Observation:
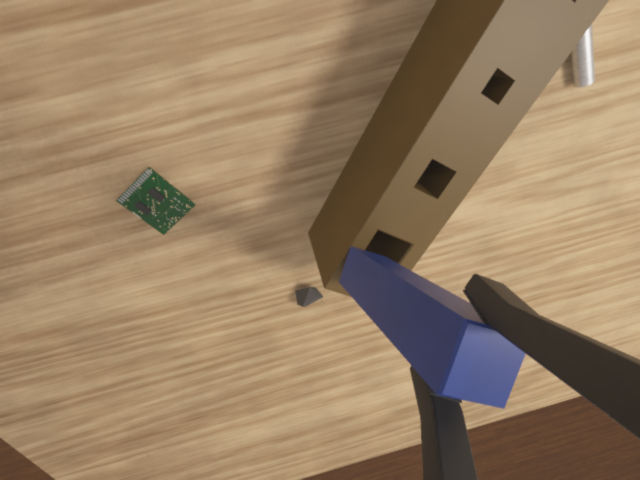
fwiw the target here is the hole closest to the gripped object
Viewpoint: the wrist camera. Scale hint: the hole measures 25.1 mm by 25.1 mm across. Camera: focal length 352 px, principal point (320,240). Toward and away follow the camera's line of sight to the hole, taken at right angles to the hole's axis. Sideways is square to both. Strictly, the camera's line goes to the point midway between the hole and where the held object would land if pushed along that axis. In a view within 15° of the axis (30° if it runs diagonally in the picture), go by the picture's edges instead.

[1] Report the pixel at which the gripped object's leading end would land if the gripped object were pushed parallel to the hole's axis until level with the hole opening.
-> (359,263)
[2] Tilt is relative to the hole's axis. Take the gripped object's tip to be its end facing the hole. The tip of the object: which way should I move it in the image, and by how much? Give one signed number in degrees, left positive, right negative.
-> -11°
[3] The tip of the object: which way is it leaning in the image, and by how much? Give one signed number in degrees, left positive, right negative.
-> 11°
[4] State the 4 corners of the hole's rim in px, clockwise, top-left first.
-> (378,230), (412,244), (389,276), (356,264)
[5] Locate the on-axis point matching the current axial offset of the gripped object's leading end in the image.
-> (387,260)
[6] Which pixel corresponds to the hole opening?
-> (384,254)
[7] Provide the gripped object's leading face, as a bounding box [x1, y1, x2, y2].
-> [340, 247, 383, 289]
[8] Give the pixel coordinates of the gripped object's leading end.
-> (361,269)
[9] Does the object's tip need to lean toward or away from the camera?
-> It needs to lean toward the camera.
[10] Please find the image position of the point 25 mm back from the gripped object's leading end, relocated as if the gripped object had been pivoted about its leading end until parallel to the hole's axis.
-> (374,296)
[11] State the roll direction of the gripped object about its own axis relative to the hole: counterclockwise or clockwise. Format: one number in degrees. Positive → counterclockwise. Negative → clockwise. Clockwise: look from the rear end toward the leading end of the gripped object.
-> 6
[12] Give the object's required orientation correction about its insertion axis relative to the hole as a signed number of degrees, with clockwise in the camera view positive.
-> 6°
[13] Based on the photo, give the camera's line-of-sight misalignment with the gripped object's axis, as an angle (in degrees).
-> 22
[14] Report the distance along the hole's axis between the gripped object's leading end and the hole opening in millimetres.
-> 5.8 mm
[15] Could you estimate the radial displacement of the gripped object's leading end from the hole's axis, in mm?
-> 15.8
